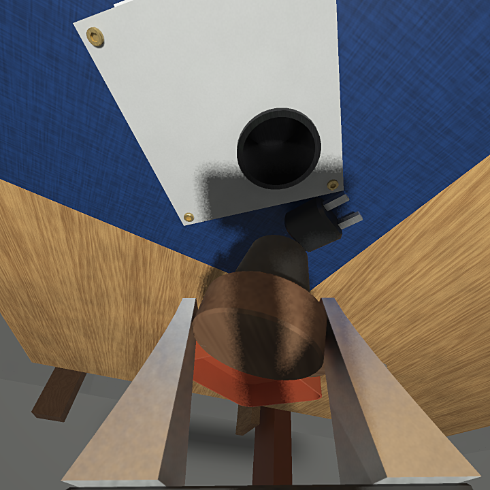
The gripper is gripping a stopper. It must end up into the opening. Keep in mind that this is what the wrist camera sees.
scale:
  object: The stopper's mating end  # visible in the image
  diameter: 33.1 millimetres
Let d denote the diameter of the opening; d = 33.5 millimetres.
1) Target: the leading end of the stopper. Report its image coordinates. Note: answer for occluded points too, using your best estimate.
[278, 256]
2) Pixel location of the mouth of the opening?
[278, 153]
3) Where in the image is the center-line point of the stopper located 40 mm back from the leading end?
[257, 337]
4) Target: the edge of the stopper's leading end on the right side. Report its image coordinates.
[307, 258]
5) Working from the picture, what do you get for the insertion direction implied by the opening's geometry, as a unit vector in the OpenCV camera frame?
[-0.01, -0.70, 0.72]
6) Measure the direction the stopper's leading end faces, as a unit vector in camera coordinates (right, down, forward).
[0.27, -0.68, 0.68]
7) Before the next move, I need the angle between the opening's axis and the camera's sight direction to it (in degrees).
27.5 degrees
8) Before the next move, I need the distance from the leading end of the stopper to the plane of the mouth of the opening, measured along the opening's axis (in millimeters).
36.2 mm
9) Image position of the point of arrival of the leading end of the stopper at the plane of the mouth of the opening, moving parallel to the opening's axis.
[272, 208]
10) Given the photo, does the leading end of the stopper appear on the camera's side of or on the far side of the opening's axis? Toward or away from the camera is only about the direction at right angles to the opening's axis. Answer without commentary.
far side
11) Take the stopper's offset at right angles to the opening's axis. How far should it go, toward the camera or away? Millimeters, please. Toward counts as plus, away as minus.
+30.2 mm
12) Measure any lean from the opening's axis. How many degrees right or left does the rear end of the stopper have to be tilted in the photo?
15.8° right.
